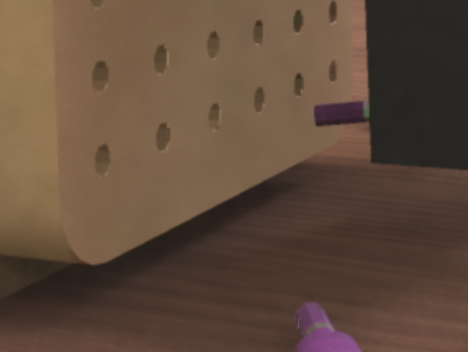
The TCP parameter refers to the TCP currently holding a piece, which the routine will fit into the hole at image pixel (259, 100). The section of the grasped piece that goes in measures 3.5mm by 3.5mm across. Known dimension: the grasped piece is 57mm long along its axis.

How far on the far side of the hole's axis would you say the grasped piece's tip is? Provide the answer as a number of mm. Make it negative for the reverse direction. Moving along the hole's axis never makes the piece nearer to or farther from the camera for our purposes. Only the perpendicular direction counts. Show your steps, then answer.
Tip at [315, 115], hole at [259, 100]
Gap along the axis ≈ 8.3 mm
Pushed straight in, it lands at [269, 112]
Its miss has a component of 11.1 px further from the camera
Scale that way ≈ 2.41 px/mm
Offset = 11.1 / 2.41 = 4.6 mm
Answer: 4.6
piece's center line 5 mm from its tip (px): [345, 113]
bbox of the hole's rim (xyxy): [254, 87, 264, 112]
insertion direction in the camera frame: [-0.94, -0.05, 0.35]
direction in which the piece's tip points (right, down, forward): [-0.99, 0.09, 0.13]
